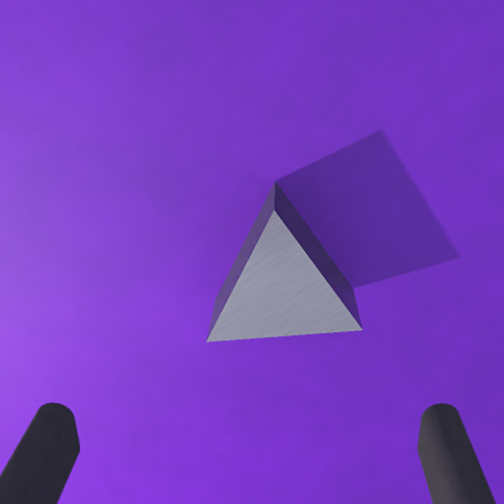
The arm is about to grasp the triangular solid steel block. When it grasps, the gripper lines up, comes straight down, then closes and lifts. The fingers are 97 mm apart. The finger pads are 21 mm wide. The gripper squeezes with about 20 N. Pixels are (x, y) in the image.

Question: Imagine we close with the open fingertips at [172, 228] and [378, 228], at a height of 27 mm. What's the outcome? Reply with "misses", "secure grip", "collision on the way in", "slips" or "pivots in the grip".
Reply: slips
